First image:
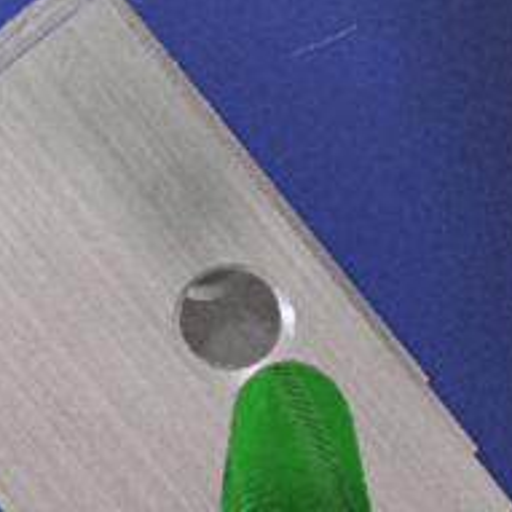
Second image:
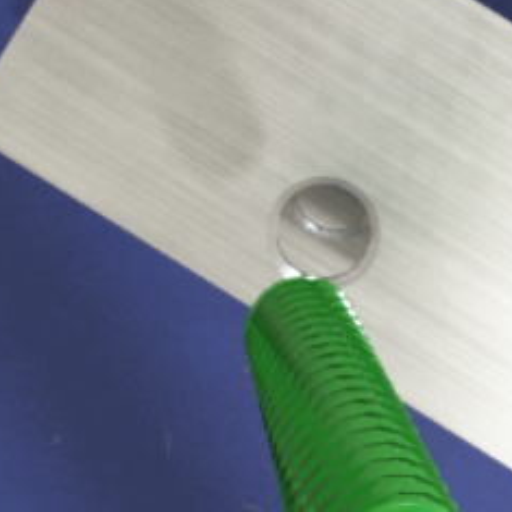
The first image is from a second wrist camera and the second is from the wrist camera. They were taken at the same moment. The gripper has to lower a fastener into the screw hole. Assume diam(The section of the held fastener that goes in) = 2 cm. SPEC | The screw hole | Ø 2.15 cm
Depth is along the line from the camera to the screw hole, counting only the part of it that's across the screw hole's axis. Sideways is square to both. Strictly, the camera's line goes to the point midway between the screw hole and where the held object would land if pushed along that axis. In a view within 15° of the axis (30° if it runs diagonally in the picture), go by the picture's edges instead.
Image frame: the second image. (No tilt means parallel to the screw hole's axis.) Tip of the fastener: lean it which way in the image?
Right
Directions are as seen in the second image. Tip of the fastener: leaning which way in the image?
Left
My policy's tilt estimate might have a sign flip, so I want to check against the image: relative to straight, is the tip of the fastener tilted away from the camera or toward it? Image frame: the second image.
The tip is tilted toward the camera.
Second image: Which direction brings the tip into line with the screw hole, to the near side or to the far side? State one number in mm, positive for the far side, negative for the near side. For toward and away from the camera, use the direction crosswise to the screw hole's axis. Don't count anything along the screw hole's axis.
-4.6
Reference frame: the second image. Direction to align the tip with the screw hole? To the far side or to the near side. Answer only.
near side
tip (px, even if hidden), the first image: [292, 422]
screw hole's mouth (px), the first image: [232, 324]
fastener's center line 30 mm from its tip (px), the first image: [294, 499]
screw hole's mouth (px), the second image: [322, 234]
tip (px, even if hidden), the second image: [298, 326]
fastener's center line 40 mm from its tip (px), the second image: [350, 465]
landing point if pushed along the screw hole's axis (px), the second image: [318, 254]
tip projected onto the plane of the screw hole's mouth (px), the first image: [244, 305]
